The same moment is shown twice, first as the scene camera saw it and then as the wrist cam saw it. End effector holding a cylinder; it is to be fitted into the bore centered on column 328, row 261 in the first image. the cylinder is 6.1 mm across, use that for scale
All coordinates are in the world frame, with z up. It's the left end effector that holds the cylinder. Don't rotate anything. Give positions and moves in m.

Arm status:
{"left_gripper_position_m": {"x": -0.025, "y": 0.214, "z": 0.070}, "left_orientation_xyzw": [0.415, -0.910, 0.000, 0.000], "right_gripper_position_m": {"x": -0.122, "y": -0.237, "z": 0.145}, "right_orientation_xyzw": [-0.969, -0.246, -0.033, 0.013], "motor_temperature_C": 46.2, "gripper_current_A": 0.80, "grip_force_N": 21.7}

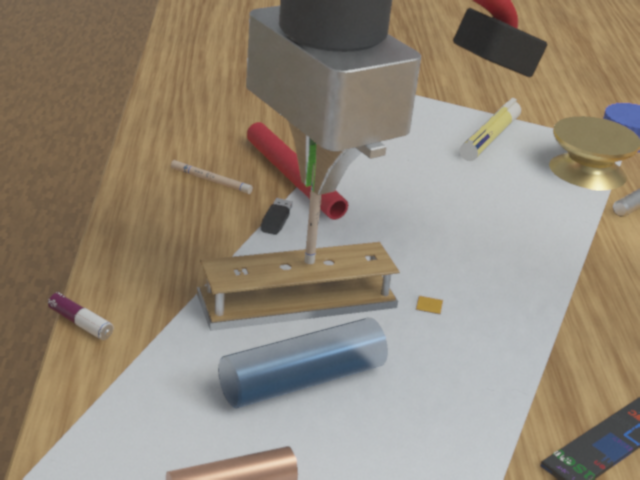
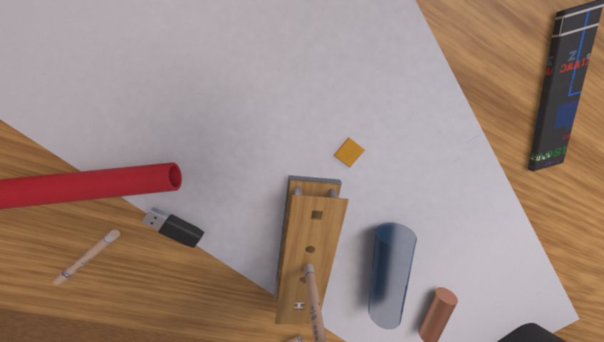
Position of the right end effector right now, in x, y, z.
{"x": -0.122, "y": -0.237, "z": 0.145}
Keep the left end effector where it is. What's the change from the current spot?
{"x": 0.000, "y": 0.000, "z": 0.000}
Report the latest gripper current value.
0.80 A
